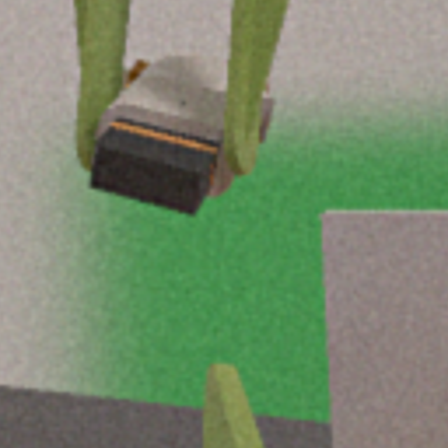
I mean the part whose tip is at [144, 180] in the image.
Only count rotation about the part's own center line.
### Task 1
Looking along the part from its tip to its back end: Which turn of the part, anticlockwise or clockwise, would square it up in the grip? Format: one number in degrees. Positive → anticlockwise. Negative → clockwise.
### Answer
18

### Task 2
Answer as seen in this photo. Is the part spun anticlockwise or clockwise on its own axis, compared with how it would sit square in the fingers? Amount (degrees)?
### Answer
18° clockwise
